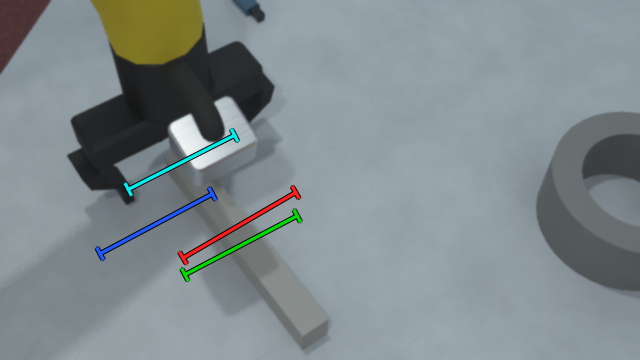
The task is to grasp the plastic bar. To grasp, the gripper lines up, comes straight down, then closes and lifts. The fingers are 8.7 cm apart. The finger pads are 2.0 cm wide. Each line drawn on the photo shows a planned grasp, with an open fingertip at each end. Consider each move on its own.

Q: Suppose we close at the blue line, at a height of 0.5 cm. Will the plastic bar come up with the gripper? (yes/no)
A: no

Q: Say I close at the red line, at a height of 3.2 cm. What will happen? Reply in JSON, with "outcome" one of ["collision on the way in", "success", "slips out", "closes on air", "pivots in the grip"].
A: {"outcome": "closes on air"}

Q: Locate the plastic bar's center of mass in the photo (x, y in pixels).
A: (242, 241)
